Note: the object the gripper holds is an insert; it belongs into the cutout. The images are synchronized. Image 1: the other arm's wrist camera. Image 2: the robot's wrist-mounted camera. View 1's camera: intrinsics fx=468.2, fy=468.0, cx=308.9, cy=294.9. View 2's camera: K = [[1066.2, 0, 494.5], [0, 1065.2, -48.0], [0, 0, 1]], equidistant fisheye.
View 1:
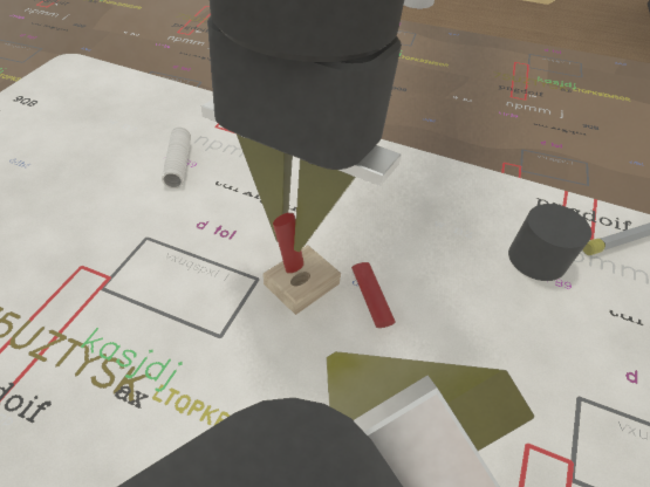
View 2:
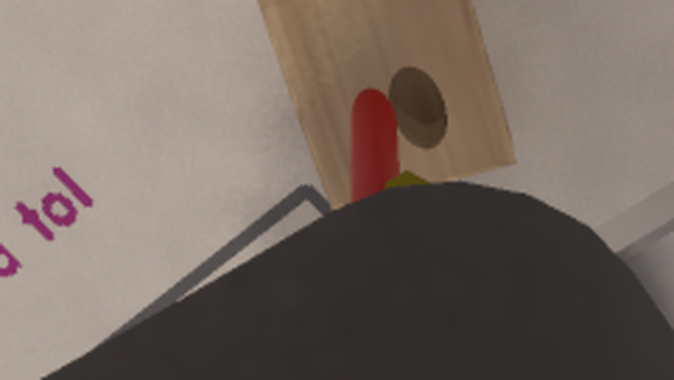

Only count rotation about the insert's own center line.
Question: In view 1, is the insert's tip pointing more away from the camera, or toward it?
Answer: Away
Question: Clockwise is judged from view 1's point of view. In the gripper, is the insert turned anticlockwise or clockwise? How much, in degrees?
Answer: Clockwise, 28 degrees
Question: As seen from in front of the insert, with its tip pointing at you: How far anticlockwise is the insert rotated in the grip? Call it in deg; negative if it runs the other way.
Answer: 28
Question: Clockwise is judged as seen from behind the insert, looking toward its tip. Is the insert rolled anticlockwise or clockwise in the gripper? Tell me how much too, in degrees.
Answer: Clockwise, 28 degrees
